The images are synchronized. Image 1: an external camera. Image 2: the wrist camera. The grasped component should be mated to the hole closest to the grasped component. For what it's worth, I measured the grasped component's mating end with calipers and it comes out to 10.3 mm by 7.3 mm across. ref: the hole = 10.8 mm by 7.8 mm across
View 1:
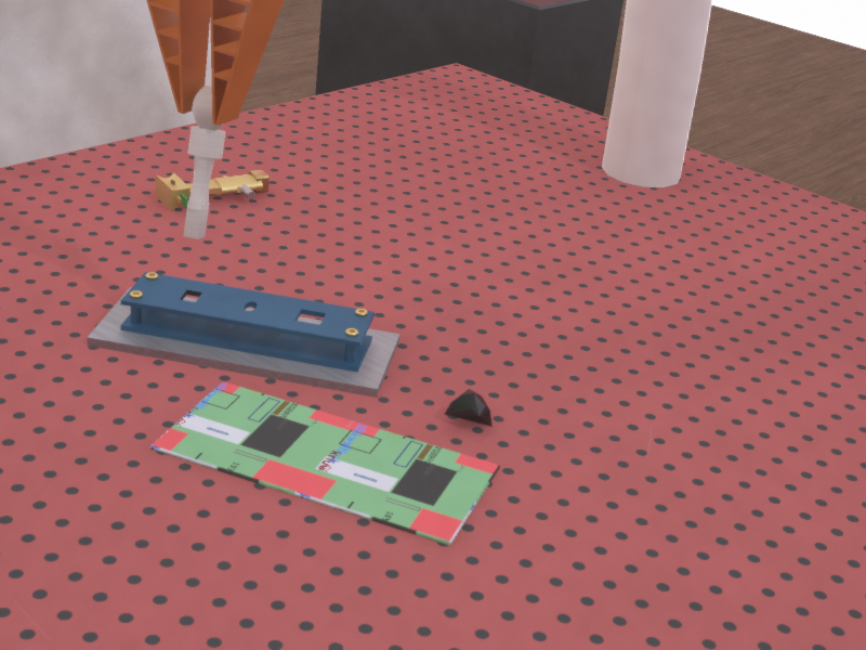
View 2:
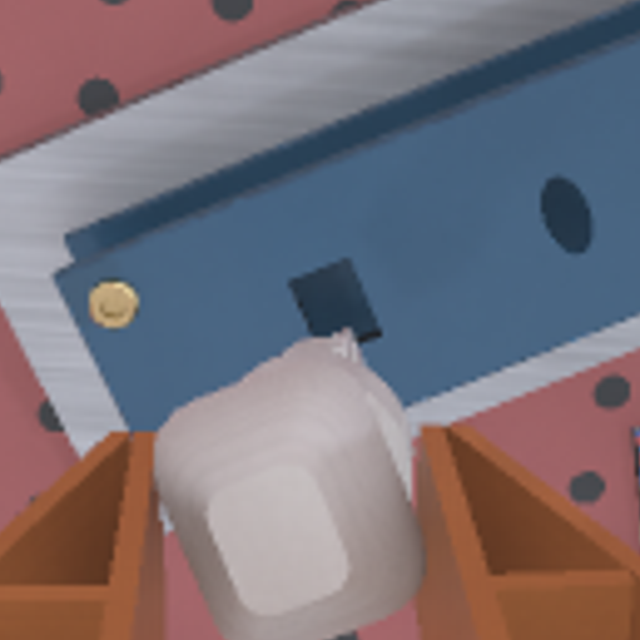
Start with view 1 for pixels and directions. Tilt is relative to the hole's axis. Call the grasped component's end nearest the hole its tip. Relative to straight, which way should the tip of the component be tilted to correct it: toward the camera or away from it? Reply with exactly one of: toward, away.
away
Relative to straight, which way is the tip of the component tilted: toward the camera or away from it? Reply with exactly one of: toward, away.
toward
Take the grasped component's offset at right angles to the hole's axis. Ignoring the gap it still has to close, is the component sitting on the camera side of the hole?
No
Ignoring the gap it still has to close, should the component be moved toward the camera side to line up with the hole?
Yes
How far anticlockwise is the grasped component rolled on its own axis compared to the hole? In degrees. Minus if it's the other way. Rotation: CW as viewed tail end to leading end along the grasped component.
0
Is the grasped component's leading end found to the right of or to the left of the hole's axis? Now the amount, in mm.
right, 1 mm
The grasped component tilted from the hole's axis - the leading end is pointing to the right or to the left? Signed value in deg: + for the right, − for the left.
-6
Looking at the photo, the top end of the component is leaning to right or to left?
right
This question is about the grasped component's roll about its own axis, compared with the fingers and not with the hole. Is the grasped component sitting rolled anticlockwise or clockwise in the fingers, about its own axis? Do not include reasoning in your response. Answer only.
anticlockwise
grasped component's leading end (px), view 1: [194, 236]
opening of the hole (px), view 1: [191, 295]
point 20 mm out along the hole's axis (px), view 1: [192, 258]
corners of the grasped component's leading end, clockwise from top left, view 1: [183, 236], [190, 234], [204, 237], [198, 239]
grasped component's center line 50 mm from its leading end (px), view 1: [208, 130]
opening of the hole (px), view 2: [335, 308]
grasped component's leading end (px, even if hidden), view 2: [336, 388]
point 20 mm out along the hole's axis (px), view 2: [345, 376]
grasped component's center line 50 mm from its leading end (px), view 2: [301, 479]
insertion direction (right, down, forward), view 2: [0.00, -0.37, 0.93]
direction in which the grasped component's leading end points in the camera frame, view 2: [0.10, -0.09, 0.99]
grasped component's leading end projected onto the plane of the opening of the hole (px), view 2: [322, 286]
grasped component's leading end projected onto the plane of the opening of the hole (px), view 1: [192, 292]
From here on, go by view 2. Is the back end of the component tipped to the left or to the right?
left
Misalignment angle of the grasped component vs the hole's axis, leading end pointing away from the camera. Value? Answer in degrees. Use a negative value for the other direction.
17
